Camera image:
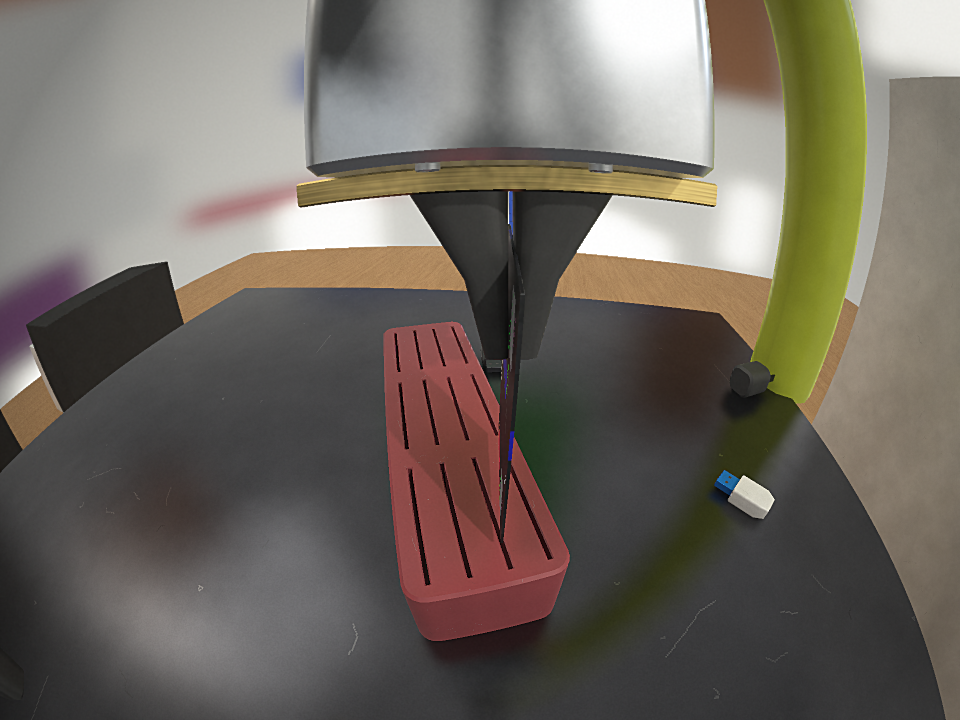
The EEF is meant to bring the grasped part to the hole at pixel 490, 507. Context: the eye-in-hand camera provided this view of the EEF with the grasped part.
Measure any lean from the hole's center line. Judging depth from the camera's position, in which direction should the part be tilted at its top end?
Away from the camera's position
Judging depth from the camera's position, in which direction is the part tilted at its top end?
Toward the camera's position
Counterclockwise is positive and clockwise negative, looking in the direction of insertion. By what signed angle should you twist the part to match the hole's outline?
+15°
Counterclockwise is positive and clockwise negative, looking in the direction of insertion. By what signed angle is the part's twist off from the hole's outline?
-15°
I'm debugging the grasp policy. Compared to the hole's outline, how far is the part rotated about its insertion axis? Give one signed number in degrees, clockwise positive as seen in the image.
15°
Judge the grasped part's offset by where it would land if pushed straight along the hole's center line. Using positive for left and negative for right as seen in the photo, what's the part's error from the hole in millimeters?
-3.6 mm
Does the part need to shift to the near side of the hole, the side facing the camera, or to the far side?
near
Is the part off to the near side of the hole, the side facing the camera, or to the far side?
far
